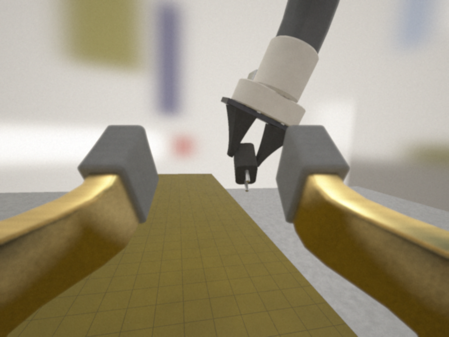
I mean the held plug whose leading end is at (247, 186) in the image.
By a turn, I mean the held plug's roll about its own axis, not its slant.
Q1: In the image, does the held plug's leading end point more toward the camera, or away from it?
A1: toward
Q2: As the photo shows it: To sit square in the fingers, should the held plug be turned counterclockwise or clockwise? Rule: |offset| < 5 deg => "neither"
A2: clockwise
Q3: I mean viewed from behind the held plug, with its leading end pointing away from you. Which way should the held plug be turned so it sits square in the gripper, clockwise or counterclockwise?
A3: counterclockwise
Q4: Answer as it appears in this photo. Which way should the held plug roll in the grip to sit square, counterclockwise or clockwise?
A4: clockwise
